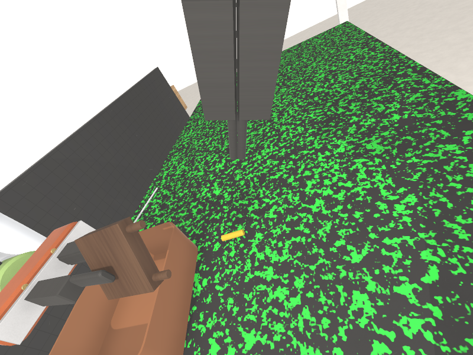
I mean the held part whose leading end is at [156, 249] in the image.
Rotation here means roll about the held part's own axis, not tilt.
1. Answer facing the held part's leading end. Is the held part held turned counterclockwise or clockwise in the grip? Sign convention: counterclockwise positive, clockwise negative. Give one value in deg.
-28

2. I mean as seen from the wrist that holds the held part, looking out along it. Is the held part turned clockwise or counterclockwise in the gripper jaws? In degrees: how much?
Counterclockwise, 28 deg

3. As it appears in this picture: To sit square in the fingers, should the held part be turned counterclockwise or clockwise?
Counterclockwise

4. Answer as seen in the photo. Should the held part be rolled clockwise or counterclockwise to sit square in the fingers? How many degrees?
Counterclockwise, 28 deg
